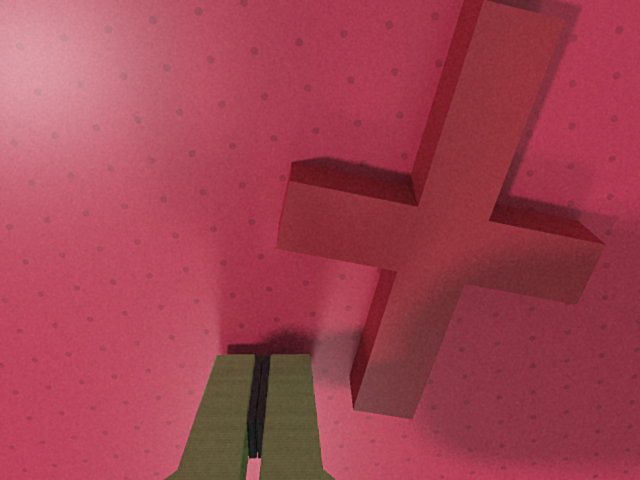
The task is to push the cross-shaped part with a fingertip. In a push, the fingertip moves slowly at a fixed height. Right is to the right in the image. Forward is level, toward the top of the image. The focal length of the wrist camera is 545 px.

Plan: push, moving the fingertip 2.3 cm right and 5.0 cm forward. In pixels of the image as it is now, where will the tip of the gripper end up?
[369, 166]

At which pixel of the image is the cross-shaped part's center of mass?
[435, 233]

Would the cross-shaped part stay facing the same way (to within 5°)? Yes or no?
No
